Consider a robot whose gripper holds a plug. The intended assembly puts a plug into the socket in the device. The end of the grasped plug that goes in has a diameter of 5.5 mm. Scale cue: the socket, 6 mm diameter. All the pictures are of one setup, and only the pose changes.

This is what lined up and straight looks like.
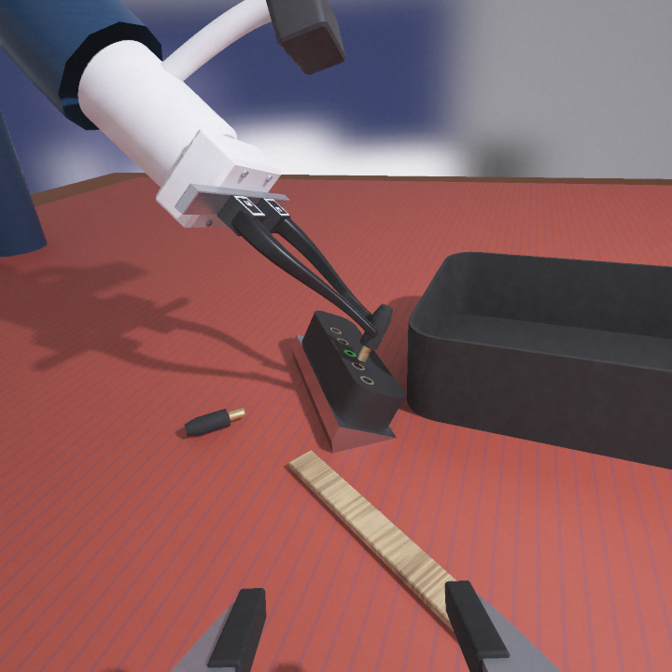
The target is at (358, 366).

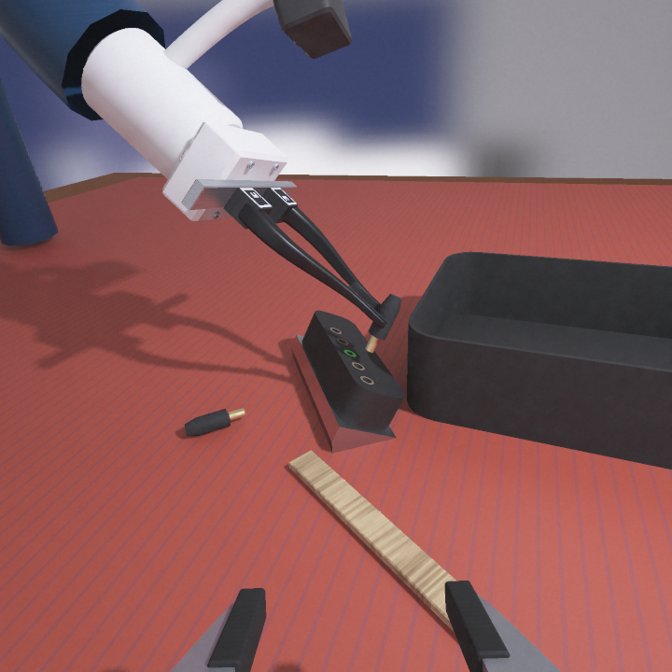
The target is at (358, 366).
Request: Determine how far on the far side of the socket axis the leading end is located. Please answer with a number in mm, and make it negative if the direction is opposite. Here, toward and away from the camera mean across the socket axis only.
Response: +1.6
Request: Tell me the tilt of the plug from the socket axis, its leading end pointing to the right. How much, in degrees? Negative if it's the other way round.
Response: 0
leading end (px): (368, 351)
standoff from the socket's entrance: 10.7 mm

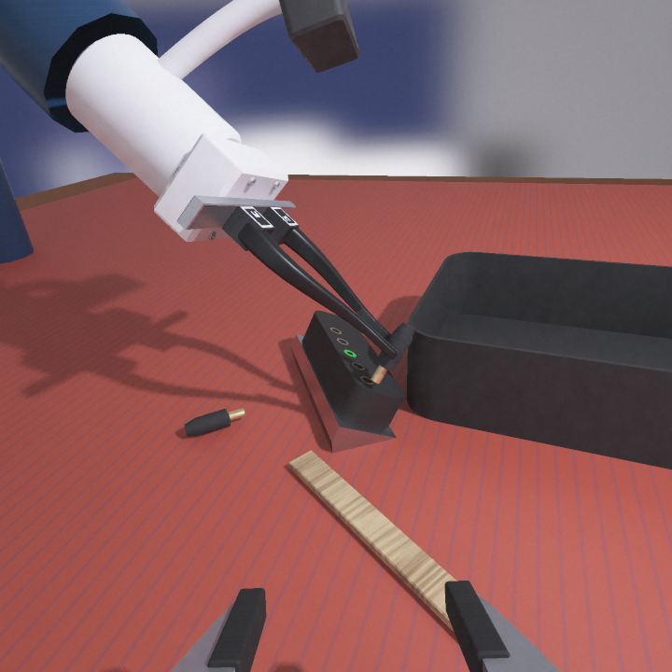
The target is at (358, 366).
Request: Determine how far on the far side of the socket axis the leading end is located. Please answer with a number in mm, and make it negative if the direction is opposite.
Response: -23.2
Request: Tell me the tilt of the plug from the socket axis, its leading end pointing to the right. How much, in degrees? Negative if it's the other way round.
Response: -5
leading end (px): (374, 382)
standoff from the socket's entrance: 4.7 mm

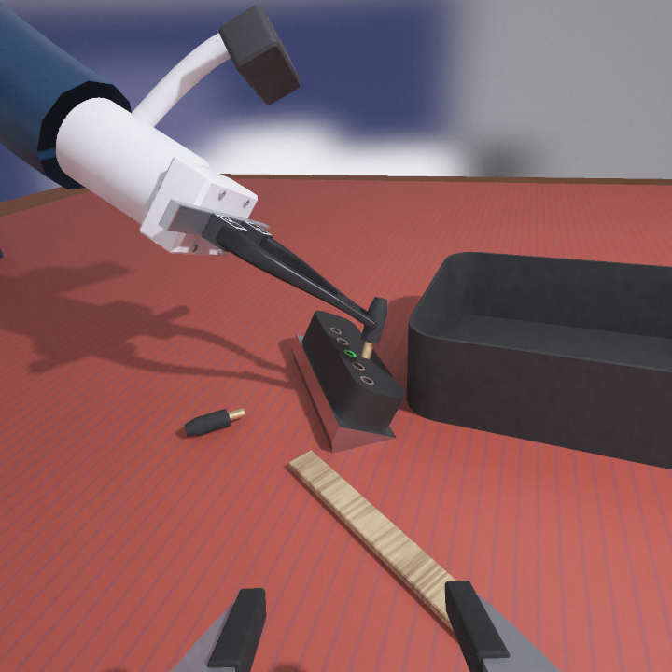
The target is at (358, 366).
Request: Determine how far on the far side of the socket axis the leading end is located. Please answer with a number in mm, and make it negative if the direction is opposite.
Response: -3.9
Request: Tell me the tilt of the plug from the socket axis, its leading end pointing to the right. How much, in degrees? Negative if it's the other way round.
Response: +11
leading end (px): (365, 358)
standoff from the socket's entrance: 7.7 mm

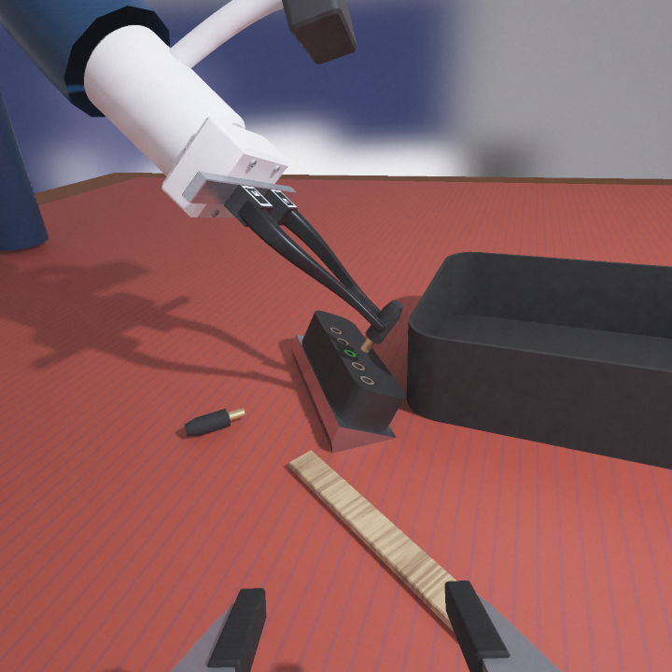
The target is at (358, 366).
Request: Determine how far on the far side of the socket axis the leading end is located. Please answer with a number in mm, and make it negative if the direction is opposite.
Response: +1.2
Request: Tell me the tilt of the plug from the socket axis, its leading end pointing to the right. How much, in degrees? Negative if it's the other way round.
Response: -9
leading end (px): (363, 350)
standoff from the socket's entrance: 10.0 mm
